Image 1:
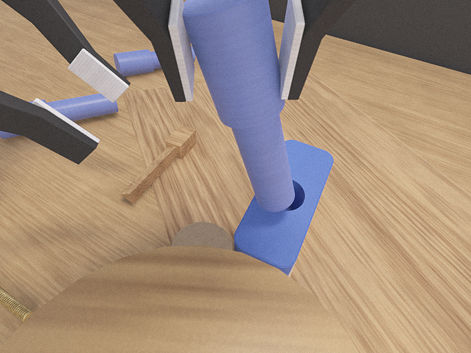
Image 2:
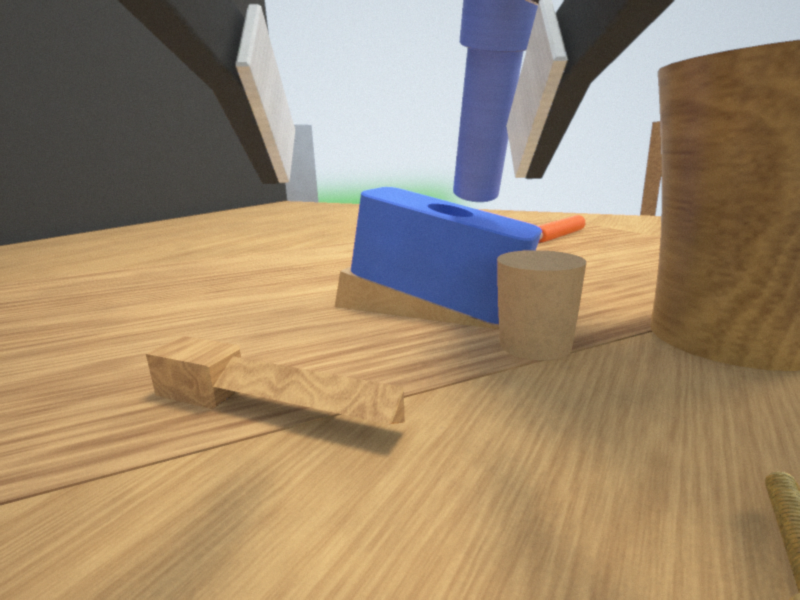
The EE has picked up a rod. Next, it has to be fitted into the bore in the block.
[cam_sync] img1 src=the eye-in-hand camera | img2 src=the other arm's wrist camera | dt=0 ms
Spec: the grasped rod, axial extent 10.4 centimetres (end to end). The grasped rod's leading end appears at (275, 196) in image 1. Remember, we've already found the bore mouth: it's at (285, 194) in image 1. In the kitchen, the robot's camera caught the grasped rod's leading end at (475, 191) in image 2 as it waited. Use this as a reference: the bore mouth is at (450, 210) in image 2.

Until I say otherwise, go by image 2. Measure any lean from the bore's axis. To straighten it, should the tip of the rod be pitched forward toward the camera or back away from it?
The tip should be pitched forward toward the camera.
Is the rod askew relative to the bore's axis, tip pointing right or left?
Right
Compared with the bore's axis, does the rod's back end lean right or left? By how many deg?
6° left
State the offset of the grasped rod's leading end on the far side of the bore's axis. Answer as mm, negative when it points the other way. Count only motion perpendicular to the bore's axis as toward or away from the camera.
-6.7
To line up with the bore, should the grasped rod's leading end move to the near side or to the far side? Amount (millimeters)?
6.7 mm to the far side
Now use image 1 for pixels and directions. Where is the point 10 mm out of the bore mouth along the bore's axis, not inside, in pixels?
(288, 185)
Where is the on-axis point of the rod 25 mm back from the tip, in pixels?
(267, 166)
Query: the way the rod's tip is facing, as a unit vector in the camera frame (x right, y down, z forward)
[0.26, 0.66, 0.71]
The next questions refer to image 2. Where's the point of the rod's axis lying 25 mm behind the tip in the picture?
(483, 138)
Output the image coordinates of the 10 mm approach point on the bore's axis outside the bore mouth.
(454, 189)
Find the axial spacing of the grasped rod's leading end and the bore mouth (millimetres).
12.2
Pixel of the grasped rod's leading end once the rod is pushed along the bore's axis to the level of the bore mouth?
(469, 217)
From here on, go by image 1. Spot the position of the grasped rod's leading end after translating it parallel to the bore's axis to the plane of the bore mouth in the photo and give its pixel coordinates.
(273, 206)
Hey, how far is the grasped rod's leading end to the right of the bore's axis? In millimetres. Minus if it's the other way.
-5.6
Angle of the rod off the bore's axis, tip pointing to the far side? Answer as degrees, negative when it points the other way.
-4
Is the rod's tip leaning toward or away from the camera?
It's leaning toward the camera.
